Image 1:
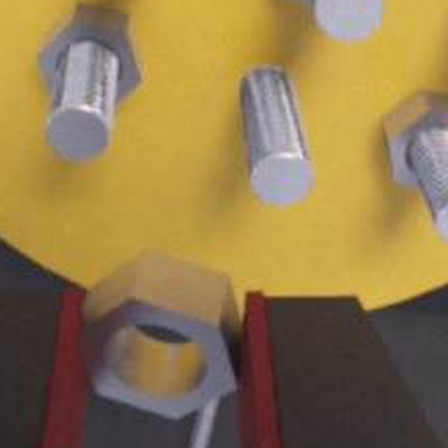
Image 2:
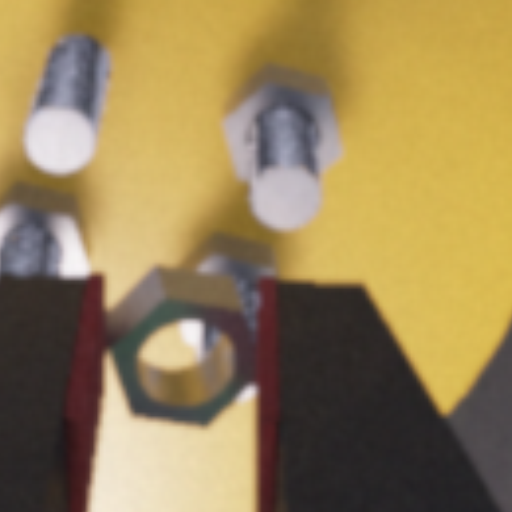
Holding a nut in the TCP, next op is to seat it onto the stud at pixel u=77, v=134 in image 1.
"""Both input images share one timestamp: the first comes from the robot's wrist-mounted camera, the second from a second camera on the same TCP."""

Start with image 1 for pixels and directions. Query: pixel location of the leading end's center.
[169, 309]
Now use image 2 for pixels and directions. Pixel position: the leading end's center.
[175, 327]
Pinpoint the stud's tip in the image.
[286, 199]
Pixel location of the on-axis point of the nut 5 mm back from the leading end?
[183, 355]
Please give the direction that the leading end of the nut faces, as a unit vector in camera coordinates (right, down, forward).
[-0.16, -0.46, 0.87]
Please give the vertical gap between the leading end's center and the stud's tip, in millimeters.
29.4 mm
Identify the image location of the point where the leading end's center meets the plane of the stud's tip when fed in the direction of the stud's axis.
[185, 194]
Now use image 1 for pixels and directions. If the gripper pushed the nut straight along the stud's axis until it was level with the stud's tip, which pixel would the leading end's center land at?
[170, 137]
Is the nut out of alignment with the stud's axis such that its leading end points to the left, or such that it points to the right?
right
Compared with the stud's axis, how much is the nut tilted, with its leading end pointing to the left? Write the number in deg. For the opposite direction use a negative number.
-10
